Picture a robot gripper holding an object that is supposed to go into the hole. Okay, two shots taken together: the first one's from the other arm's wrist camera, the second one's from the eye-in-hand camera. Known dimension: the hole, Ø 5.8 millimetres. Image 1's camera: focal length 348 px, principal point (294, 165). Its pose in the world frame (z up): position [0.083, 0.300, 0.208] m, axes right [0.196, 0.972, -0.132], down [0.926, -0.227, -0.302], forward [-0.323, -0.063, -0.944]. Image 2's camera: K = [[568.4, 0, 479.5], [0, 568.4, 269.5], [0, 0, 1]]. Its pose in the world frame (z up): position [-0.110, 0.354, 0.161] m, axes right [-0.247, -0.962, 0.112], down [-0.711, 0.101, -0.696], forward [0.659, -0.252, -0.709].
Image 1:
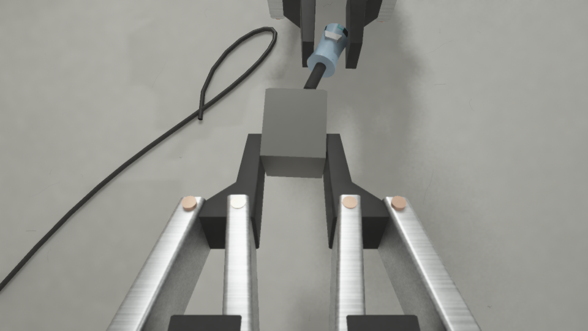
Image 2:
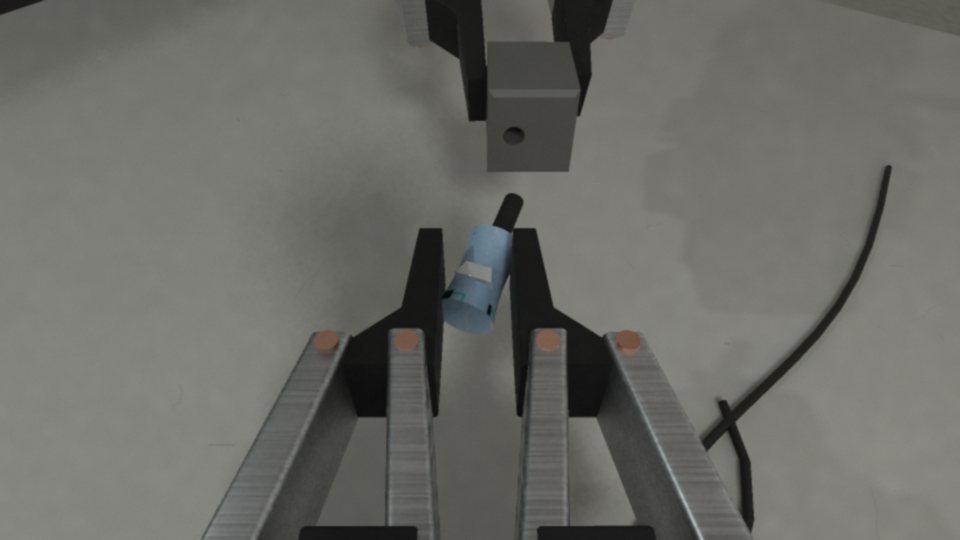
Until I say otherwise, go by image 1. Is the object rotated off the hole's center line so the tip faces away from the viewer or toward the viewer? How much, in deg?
Toward, 9°

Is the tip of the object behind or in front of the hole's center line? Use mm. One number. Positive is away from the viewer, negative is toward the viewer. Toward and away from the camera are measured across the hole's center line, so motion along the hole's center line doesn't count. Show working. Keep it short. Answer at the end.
Image 1: tip at (308, 90), hole at (308, 103)
Image 2: tip at (514, 199), hole at (513, 136)
Let g be the gap along the axis, d the offset away from image 1's camera, and s the offset to the right in image 1
s ≈ 0.0 mm
In image 1 it looks 5.9 mm out along the axis: 0.88 g - 0.48 d = 5.9
In image 2 it looks 16.6 mm out along the axis: 0.55 g + 0.83 d - 0.09 s = 16.6
Solving: g = 12.9 mm, d = 11.4 mm
=> 11.4

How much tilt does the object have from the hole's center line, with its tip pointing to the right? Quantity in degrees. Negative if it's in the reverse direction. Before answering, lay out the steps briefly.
Tip at (308, 90)
30 mm back along its center line: (331, 46)
If it were straight, that would be at (310, 36)
The difference has a component of 20.8 px to the right
At about 2.04 px/mm, that's 20.8 / 2.04 = 10.2 mm
Its rear end leans asin(10.2 / 30) = 20° that way, so its tip points to the left
=> -20
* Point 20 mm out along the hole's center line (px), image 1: (309, 62)
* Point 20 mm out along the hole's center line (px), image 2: (517, 182)
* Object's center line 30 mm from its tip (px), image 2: (476, 289)
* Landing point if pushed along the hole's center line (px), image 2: (512, 170)
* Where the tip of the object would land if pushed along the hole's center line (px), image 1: (307, 116)
